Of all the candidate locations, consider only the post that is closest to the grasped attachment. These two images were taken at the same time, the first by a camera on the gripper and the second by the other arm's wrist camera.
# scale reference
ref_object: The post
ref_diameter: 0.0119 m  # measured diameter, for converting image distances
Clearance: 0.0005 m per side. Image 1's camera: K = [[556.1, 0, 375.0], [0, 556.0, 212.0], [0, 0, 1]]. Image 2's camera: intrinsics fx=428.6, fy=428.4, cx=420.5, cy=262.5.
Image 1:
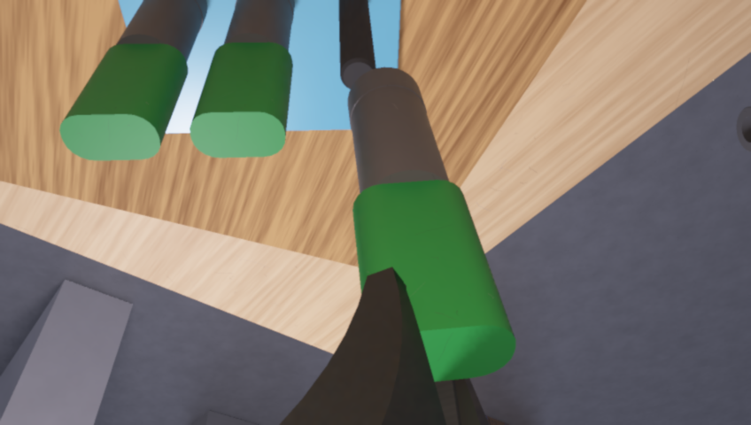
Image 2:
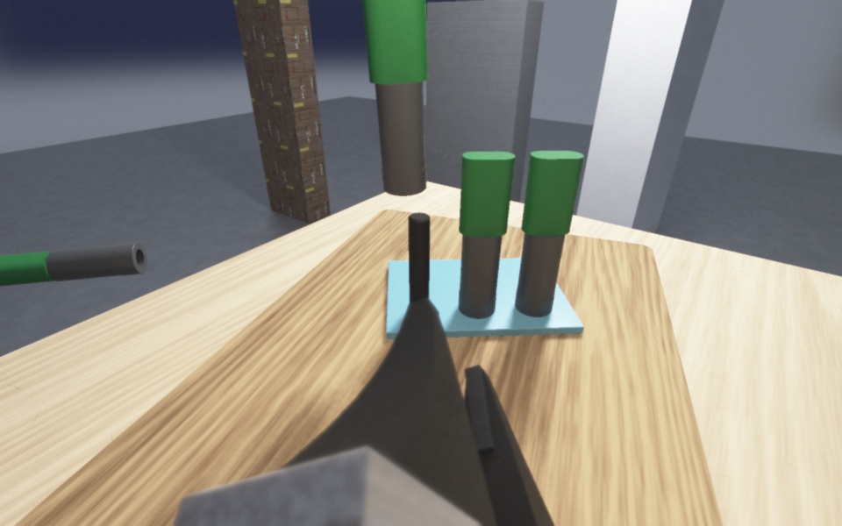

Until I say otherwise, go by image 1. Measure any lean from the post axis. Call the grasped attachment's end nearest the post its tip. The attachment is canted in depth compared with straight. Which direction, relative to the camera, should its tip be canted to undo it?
Toward the camera
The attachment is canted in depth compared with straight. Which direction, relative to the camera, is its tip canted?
Away from the camera
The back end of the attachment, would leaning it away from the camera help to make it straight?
Yes
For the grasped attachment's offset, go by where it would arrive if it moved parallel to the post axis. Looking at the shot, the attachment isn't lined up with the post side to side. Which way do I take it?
Left
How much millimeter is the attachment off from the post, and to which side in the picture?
7.2 mm to the right
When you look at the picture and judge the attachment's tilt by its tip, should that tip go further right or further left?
The tip should go further right.
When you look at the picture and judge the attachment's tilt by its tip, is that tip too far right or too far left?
The tip is too far left.
